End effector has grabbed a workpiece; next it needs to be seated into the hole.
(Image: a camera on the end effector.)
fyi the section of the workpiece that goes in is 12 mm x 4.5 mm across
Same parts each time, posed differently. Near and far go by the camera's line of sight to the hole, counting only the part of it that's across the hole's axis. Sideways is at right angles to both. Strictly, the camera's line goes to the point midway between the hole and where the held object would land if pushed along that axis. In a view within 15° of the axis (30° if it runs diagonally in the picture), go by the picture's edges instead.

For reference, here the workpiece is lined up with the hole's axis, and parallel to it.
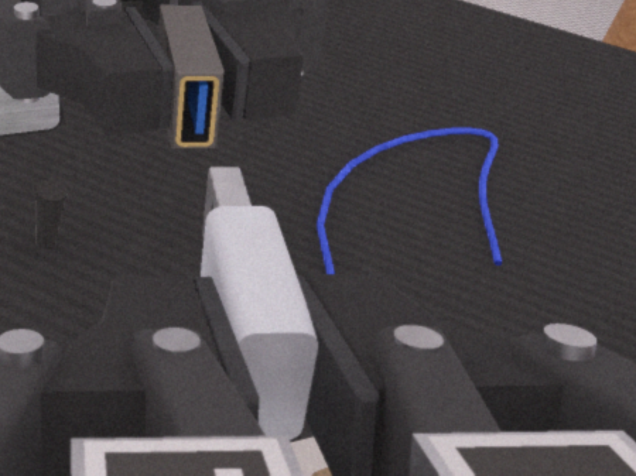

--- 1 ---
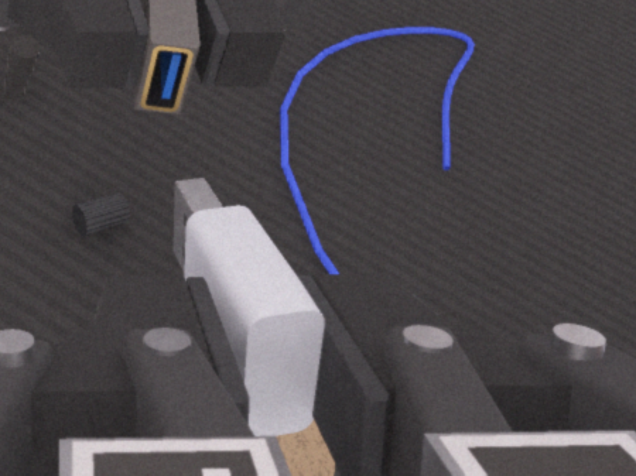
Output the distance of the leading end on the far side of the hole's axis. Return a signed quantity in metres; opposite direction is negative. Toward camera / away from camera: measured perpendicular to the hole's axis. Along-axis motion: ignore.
0.0044

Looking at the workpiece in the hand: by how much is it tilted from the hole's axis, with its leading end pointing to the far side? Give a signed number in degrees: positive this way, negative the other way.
17.3

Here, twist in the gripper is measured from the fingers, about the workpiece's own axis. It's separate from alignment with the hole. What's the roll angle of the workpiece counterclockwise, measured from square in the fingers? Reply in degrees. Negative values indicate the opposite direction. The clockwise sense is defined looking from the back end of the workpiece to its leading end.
1.5

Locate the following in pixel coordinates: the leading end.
(188, 214)

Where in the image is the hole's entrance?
(166, 79)

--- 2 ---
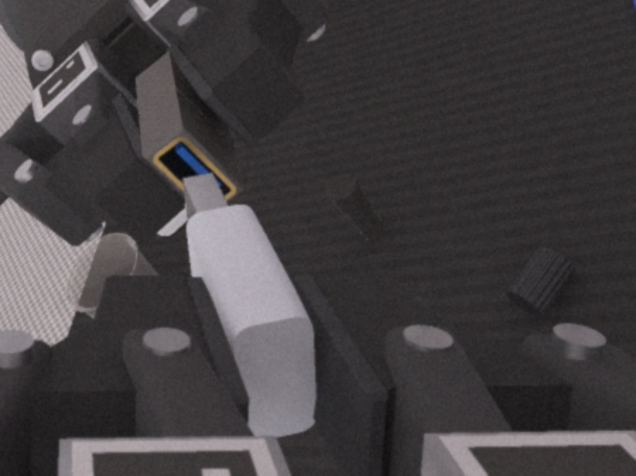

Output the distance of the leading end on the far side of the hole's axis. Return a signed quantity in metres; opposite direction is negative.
-0.0001

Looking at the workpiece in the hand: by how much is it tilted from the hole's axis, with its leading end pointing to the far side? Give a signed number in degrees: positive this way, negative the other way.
0.5

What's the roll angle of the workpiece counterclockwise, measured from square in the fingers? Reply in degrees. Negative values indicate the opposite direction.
8.8

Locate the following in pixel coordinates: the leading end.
(201, 209)

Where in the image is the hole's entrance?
(194, 174)

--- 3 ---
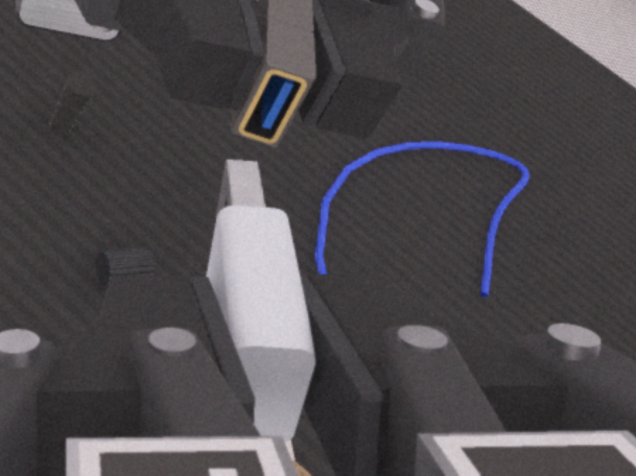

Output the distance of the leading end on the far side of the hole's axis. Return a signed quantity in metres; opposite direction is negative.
0.0018

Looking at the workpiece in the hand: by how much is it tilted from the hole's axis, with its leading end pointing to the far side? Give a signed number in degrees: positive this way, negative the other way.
1.5

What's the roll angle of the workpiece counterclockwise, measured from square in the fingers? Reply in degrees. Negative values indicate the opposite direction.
-2.0

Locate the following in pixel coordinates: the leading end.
(235, 191)

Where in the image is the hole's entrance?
(271, 107)

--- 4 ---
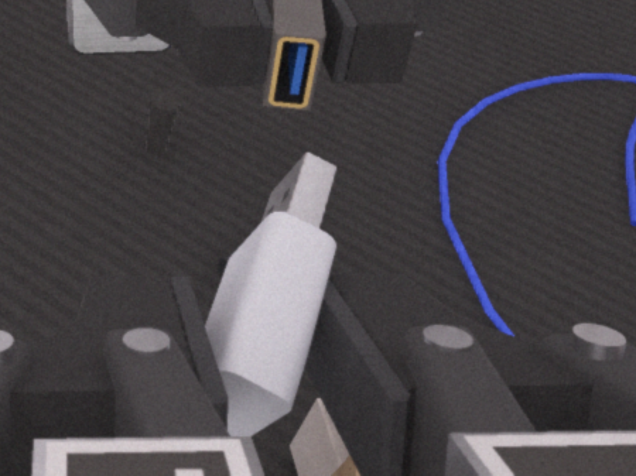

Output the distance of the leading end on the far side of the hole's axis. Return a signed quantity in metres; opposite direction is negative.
-0.0015

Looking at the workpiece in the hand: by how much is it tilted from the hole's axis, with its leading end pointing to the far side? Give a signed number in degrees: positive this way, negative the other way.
-8.1

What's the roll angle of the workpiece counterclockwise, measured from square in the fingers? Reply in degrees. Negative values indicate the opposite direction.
-13.5

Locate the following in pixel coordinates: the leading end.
(303, 179)

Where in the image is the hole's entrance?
(293, 73)

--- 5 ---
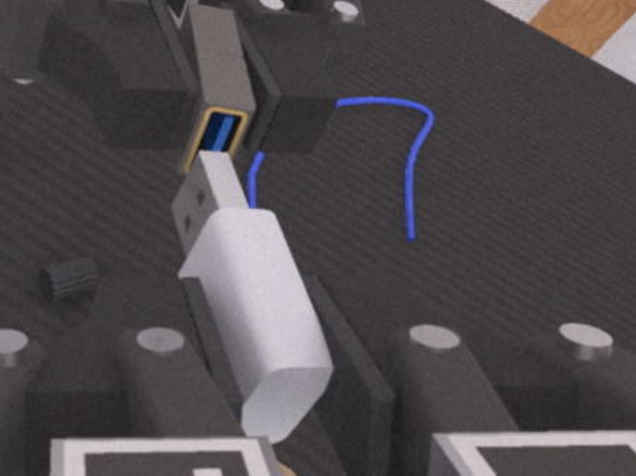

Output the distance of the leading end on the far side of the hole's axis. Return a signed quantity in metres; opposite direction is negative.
-0.0040

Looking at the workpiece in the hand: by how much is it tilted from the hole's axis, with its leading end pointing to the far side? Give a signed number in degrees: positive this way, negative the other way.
-6.5

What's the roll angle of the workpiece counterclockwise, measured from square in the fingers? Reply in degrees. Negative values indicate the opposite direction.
-14.6

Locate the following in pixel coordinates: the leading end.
(198, 179)

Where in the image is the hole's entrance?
(215, 143)

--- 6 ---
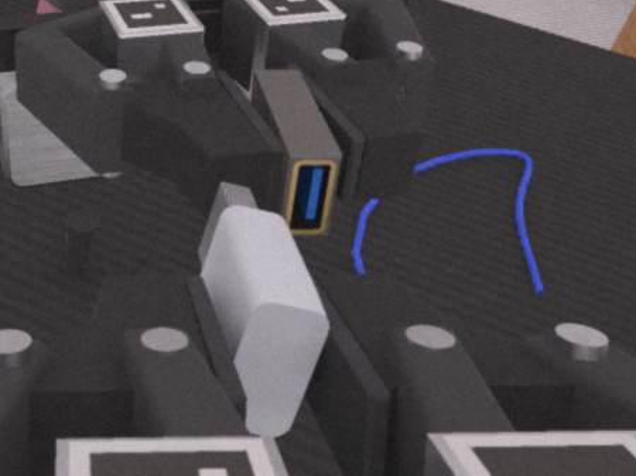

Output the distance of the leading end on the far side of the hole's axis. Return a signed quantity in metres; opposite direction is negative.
-0.0061

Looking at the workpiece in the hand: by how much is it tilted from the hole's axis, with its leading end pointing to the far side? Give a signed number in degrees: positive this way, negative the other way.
9.4

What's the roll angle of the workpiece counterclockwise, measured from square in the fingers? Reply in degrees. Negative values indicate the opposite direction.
-13.5

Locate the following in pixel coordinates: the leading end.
(223, 219)

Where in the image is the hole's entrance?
(309, 197)

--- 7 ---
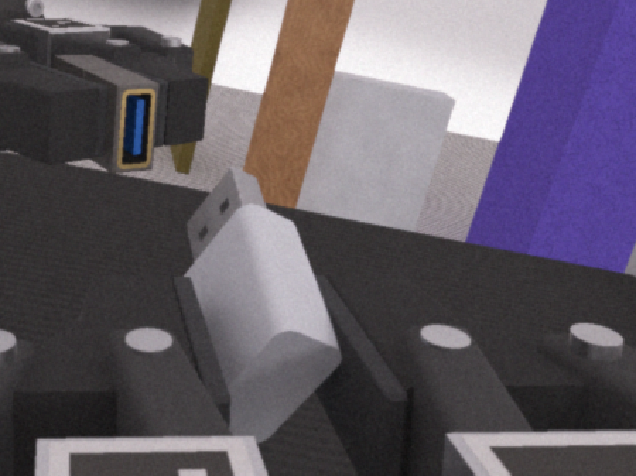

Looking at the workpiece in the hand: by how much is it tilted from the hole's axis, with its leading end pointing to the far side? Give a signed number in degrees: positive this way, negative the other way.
11.9

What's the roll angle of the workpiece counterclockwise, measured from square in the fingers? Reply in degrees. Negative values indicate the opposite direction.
-29.0

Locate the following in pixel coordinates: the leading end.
(220, 200)

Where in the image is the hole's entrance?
(136, 129)
